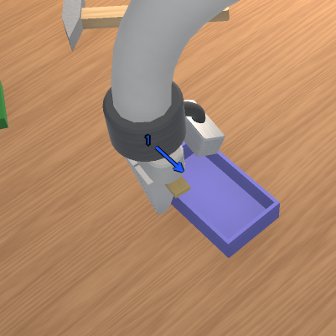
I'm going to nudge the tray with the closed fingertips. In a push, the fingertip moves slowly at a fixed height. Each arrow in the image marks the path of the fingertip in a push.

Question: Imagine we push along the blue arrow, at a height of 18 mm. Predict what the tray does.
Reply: It slides along with almost no turn.
